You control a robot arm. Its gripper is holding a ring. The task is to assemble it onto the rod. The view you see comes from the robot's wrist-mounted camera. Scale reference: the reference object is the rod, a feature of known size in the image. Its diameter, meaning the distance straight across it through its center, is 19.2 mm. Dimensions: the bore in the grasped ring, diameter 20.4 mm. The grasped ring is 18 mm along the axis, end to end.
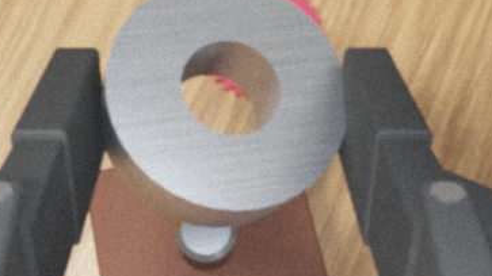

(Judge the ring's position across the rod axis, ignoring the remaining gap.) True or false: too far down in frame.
False
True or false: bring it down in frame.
True
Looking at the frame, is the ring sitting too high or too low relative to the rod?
Too high
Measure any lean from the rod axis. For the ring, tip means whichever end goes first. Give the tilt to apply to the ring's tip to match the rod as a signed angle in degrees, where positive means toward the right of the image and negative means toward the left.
+12.5°
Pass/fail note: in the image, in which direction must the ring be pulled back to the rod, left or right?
Left
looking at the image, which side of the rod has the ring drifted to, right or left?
right
